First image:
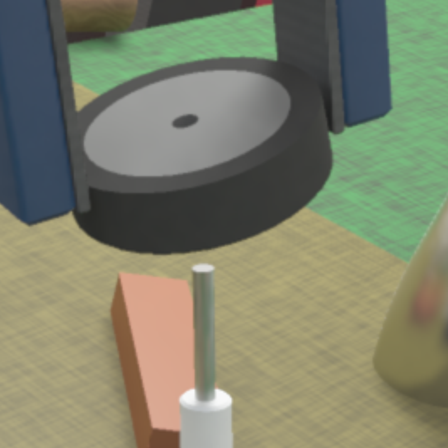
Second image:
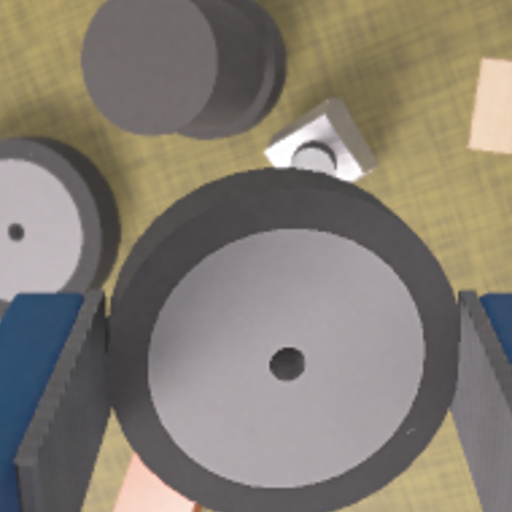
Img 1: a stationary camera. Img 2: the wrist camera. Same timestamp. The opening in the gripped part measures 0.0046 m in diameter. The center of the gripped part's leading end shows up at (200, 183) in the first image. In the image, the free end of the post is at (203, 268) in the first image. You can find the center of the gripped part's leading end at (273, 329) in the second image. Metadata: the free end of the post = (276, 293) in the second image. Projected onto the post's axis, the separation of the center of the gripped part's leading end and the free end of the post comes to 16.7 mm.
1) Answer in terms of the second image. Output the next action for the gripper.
Tilt the gripped part's back end 13° to the left and 9° away from the viewer, pivoting on its leading end. Move the gripped part 1 mm to the left and 3 mm away from the viewer. Then slide it straight on.
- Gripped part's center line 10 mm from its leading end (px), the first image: (188, 134)
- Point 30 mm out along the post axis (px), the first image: (200, 105)
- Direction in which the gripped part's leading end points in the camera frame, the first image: [0.31, 0.82, 0.47]
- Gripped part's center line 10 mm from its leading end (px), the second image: (284, 356)
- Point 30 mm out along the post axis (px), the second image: (249, 391)
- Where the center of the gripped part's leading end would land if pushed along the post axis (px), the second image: (286, 280)
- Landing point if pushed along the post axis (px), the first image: (201, 273)
